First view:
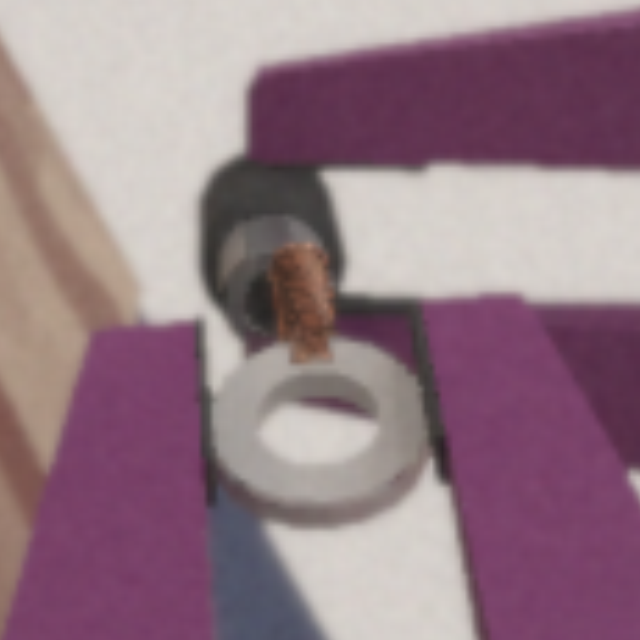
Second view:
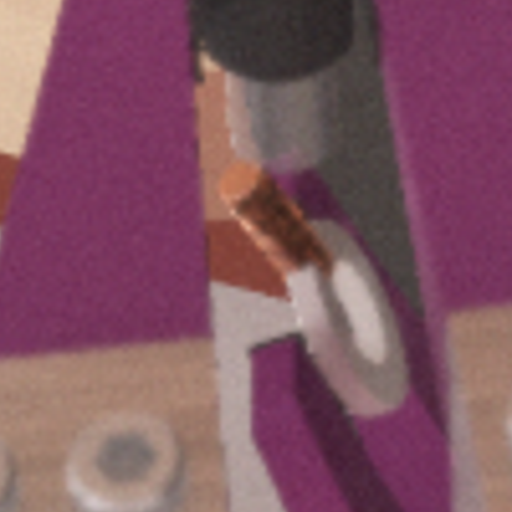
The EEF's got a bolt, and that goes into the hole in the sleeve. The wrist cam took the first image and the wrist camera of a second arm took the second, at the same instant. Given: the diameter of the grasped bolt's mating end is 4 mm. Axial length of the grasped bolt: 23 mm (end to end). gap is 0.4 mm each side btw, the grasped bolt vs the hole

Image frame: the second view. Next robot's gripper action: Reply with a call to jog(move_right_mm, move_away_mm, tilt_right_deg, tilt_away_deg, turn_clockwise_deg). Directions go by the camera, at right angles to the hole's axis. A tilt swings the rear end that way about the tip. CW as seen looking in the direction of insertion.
jog(3.5, 1.4, -27, 2, 0)
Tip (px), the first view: [298, 261]
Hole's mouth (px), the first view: [278, 302]
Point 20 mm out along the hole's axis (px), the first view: [292, 400]
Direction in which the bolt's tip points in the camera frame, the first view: [-0.08, -0.61, 0.79]
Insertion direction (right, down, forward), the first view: [-0.05, -0.17, 0.98]
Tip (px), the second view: [239, 177]
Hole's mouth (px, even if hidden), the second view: [285, 139]
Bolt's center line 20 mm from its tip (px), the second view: [376, 357]
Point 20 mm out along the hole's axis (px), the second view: [300, 347]
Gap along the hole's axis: 0.0019 m
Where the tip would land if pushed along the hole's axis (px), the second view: [238, 156]
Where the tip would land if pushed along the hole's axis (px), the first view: [296, 253]

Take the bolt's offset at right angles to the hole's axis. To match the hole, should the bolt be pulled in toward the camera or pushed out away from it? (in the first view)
Pushed out

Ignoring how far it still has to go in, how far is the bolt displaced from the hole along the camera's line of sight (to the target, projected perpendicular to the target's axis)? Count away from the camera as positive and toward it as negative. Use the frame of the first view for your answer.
-3.3 mm
